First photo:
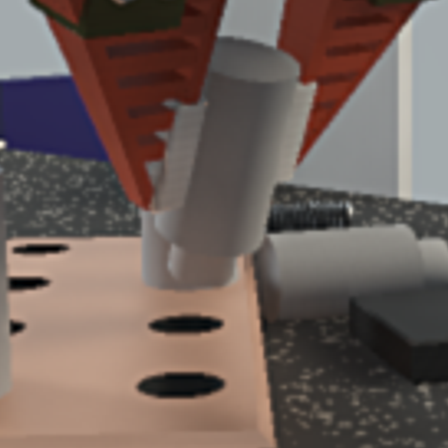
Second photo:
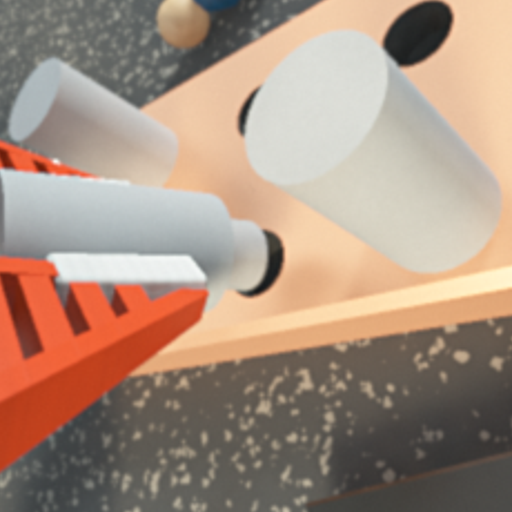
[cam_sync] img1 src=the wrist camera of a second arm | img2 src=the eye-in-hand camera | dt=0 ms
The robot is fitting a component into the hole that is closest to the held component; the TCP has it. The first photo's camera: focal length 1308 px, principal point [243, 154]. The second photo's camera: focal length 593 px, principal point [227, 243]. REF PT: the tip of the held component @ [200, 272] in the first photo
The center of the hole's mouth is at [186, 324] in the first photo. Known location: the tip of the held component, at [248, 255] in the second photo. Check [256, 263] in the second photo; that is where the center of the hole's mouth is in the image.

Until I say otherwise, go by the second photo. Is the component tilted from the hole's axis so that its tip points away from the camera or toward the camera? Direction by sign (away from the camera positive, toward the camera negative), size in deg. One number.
-9
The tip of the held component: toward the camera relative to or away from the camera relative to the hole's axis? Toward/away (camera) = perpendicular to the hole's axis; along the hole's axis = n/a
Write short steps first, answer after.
The second photo: tip at [248, 255], hole at [256, 263]
The first photo: tip at [200, 272], hole at [186, 324]
Let g be the gap along the axis, d the offset away from the second photo's camera, and s the offset downward in the second photo
s ≈ -0.6 mm
In the second photo it looks 1.7 mm out along the axis: 0.71 g + 0.71 d = 1.7
In the first photo it looks 8.7 mm out along the axis: 0.97 g - 0.21 d - 0.14 s = 8.7
Solving: g = 7.7 mm, d = -5.3 mm
Answer: toward
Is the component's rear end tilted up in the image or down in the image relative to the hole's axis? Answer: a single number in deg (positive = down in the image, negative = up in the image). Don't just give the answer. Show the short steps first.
Tip at [248, 255]
30 mm back along its center line: [62, 244]
If it were straight, that would be at [96, 181]
The difference has a component of 73.9 px down in the image
At about 7.6 px/mm, that's 73.9 / 7.6 = 9.7 mm
Its rear end leans asin(9.7 / 30) = 19° that way, so its tip points up in the image
Answer: 19
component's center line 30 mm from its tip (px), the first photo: [232, 111]
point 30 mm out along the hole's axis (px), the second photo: [122, 198]
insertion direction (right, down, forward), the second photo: [0.67, 0.33, 0.67]
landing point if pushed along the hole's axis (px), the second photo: [277, 270]
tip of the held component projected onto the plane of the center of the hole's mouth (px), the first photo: [201, 316]
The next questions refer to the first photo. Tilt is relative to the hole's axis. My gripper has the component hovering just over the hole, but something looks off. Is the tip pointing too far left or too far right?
Too far left.
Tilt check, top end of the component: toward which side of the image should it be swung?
Left
